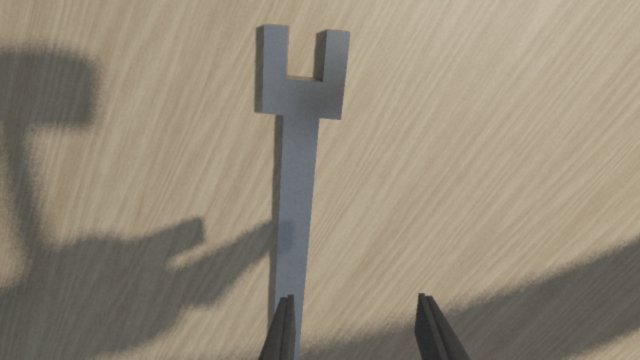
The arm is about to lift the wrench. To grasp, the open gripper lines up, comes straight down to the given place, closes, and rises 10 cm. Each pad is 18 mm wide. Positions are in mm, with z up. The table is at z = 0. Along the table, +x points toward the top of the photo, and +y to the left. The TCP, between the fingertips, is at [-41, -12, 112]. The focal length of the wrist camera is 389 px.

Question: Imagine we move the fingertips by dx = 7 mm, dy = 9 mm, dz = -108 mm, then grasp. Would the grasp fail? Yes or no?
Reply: Yes

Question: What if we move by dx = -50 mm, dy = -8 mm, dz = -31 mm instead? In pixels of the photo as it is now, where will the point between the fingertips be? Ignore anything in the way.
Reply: [362, 345]

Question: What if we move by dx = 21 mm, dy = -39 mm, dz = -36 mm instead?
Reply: [445, 208]

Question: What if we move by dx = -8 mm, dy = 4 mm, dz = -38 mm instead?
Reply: [339, 263]

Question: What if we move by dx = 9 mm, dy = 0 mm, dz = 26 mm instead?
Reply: [364, 354]
